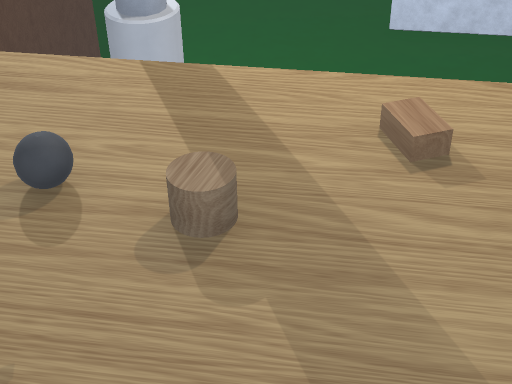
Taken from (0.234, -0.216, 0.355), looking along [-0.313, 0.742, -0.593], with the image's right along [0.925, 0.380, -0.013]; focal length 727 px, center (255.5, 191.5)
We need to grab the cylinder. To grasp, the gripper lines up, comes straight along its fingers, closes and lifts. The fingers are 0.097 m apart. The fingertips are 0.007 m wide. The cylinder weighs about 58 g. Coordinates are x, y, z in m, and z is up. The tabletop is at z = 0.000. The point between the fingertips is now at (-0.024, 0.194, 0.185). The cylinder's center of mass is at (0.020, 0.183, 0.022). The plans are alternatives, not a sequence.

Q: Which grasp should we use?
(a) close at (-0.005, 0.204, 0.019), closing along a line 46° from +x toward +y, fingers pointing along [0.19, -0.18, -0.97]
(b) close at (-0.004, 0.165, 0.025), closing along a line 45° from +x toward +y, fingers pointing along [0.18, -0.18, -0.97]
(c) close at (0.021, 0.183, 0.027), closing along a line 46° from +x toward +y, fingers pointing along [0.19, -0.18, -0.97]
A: (c)

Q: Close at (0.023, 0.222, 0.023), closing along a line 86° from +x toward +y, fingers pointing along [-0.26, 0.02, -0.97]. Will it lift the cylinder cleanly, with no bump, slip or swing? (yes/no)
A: no

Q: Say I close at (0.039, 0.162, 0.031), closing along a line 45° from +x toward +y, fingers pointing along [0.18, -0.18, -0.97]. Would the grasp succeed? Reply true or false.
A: false

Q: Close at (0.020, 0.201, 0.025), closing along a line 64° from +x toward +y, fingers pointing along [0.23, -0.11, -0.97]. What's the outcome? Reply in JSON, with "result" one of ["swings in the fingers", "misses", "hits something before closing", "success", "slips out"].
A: {"result": "success"}

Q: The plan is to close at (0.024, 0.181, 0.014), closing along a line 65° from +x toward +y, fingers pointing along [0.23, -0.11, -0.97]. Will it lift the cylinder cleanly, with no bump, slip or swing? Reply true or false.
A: true

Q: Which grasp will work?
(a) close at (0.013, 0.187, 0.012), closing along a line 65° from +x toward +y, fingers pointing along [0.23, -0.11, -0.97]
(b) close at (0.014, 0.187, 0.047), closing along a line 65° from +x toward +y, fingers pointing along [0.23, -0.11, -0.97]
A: (a)
